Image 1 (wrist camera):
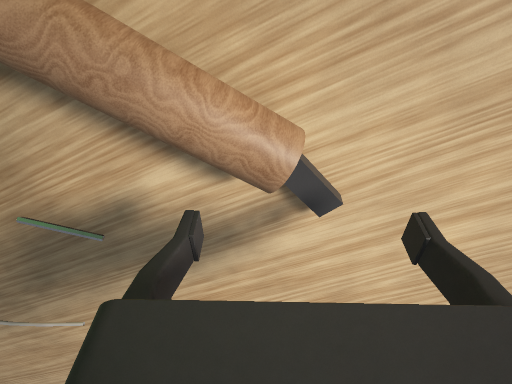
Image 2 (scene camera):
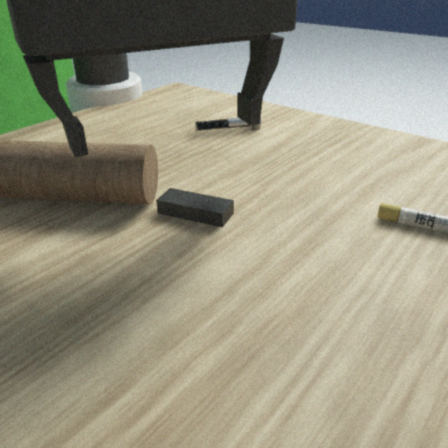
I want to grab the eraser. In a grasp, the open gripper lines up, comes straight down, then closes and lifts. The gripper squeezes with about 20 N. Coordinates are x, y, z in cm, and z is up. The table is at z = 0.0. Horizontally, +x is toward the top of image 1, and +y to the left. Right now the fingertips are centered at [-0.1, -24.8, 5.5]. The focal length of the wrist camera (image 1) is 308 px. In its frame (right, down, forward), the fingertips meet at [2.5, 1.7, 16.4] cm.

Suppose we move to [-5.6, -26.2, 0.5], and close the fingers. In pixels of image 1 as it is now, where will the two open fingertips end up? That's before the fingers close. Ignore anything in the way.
[238, 226] and [380, 227]

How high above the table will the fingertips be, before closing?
0.5 cm

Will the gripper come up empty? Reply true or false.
true

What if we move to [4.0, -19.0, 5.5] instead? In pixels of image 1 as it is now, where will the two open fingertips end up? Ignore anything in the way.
[65, 156] and [304, 157]

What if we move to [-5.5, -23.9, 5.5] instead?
[197, 281] and [365, 283]
